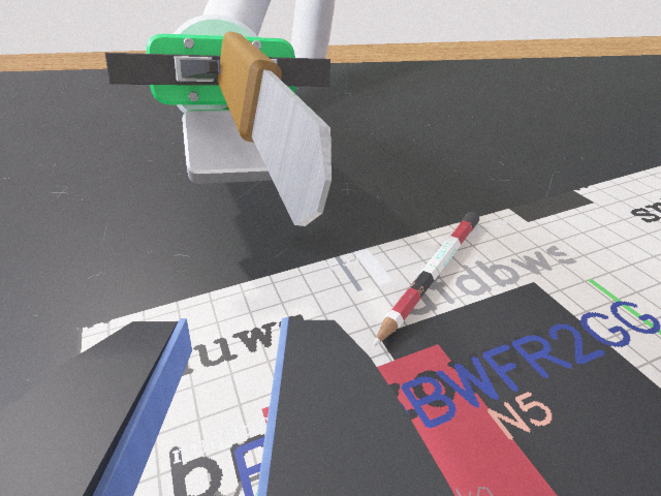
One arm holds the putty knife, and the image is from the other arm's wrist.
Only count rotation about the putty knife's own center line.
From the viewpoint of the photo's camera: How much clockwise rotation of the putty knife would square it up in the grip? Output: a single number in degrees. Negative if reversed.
-12
